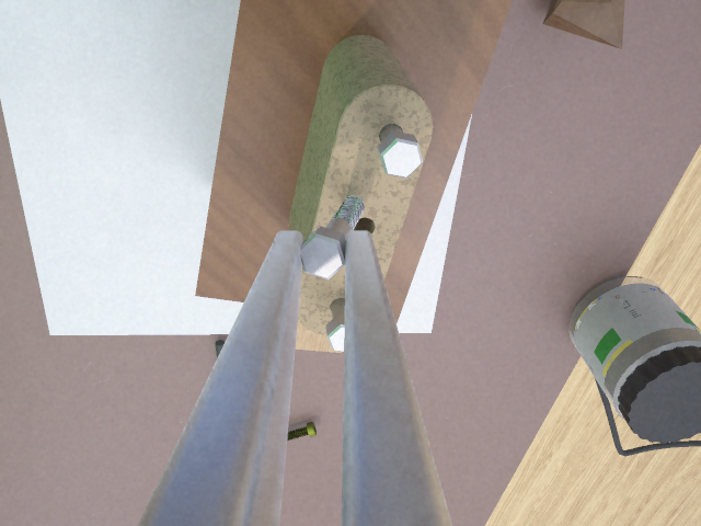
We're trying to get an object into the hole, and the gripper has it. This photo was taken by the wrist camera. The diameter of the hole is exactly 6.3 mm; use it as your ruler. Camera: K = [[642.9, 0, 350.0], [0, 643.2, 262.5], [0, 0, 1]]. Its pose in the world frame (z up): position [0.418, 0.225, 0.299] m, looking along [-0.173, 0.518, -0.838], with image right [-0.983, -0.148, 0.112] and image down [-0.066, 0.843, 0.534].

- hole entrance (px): (363,227)
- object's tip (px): (354,206)
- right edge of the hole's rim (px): (374,224)
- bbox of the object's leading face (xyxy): [343, 195, 364, 216]
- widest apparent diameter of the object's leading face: 22 px
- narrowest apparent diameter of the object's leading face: 20 px
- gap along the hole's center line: 3 mm
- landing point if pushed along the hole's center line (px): (352,201)
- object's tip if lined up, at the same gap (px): (365,232)
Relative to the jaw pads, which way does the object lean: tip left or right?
right
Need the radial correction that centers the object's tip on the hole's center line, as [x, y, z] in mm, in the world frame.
[-4.3, 7.7, 0.0]
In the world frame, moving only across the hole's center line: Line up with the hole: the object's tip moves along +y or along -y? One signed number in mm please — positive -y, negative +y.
-8
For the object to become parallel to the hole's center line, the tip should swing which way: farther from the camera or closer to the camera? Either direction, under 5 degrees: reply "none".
closer
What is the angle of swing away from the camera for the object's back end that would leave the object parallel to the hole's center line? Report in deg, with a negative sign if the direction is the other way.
+15
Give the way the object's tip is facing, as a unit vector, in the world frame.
[-0.31, 0.14, -0.94]
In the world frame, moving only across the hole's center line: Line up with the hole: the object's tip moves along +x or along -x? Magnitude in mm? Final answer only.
4 mm -x
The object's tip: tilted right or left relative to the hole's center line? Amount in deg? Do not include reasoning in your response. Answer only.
14 degrees right
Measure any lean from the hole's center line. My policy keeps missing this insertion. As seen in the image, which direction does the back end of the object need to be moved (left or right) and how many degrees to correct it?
Right, 14 degrees
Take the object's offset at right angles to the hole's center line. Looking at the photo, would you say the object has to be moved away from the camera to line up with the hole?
Yes
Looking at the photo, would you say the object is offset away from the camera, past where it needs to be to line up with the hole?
No
